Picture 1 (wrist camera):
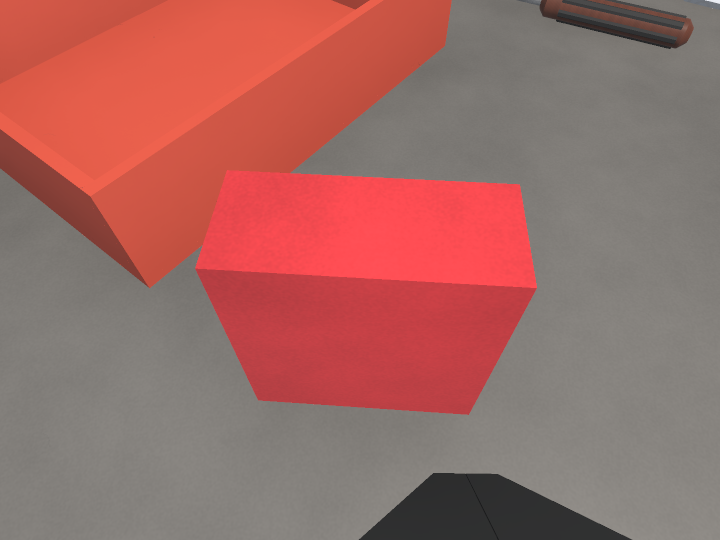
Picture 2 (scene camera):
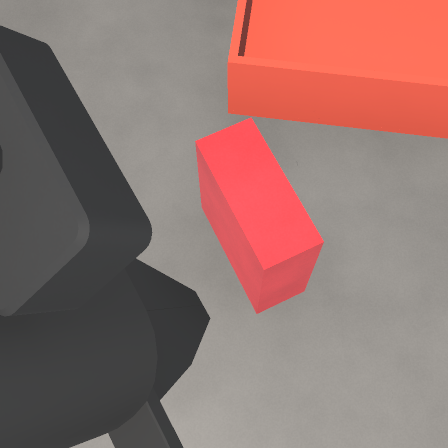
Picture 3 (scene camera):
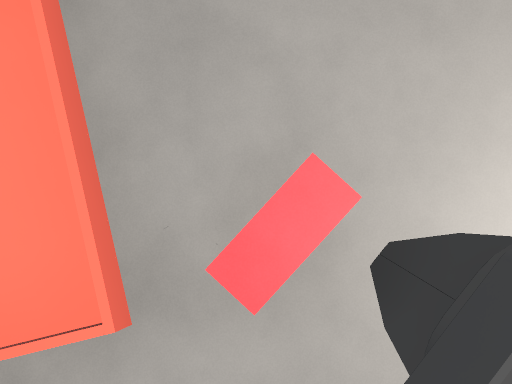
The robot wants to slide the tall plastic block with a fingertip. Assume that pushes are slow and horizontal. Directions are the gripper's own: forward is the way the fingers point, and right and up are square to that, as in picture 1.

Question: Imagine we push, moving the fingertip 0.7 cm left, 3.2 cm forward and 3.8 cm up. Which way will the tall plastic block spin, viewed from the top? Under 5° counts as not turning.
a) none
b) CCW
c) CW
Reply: b

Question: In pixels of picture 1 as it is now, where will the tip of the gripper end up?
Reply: (415, 278)

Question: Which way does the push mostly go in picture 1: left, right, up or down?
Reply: up

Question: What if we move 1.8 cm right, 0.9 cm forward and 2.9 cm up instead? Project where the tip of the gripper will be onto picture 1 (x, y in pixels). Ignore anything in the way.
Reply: (542, 335)

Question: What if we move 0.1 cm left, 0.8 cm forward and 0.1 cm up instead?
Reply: (449, 461)

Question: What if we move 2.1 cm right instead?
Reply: (567, 487)
